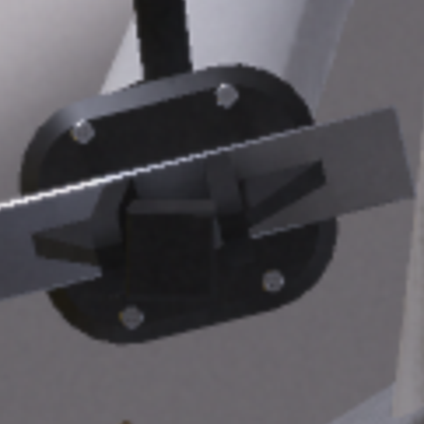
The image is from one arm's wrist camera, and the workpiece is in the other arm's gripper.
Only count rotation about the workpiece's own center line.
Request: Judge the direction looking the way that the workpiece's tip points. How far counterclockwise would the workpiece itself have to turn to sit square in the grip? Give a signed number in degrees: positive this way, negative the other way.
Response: -15
